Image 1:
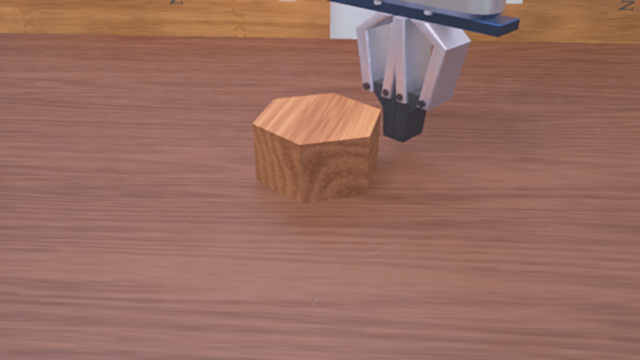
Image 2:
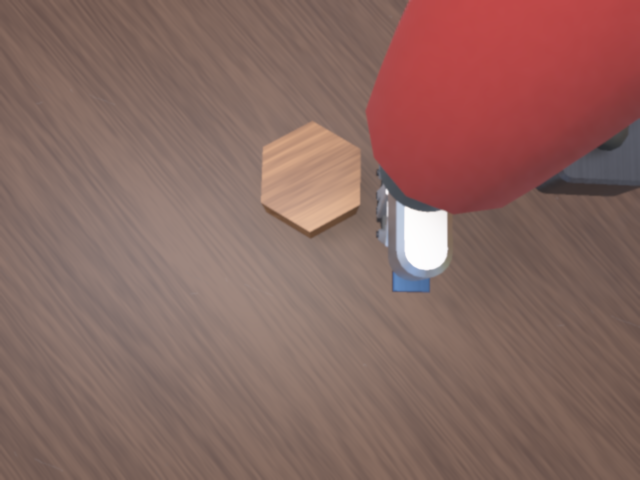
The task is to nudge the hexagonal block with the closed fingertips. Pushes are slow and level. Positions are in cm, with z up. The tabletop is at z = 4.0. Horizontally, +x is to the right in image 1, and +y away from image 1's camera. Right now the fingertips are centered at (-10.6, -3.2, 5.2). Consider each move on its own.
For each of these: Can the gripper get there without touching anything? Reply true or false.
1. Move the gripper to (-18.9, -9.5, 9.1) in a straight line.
false
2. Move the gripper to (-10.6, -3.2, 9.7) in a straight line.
true
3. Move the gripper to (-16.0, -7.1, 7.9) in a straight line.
false
